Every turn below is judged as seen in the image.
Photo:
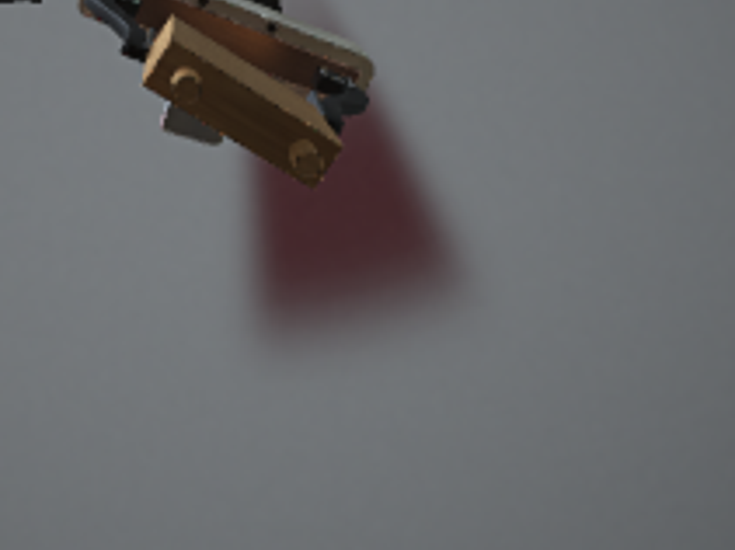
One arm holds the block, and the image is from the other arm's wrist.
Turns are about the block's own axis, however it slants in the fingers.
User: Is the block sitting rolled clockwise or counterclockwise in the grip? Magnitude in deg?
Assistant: clockwise, 11°
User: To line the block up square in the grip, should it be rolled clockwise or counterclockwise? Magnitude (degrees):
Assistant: counterclockwise, 11°
